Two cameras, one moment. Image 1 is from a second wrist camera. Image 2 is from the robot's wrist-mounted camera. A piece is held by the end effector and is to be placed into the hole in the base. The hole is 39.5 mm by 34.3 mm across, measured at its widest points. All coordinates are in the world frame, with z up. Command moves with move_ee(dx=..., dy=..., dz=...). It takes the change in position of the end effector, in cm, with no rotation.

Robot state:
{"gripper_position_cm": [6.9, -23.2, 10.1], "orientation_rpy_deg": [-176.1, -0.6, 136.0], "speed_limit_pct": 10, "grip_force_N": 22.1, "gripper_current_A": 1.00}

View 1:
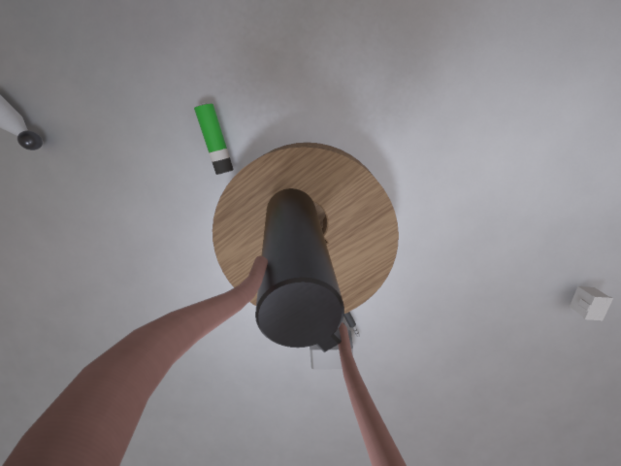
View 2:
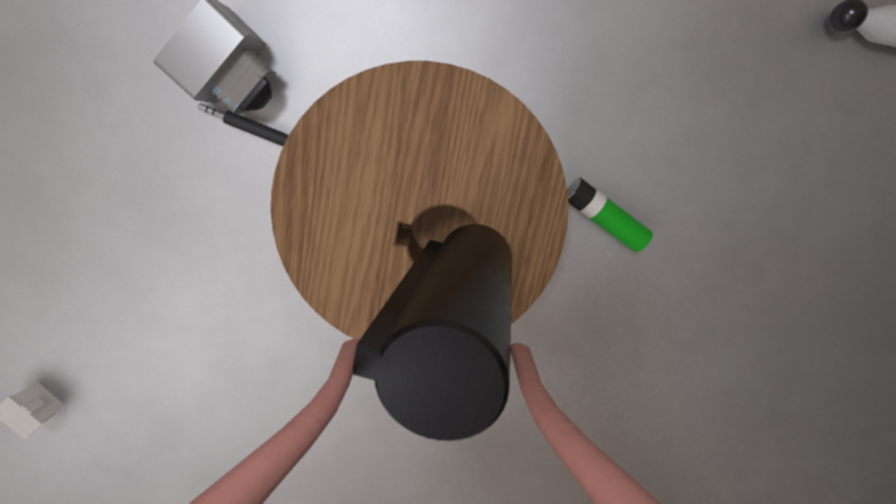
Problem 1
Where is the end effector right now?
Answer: [6.9, -23.2, 10.1]
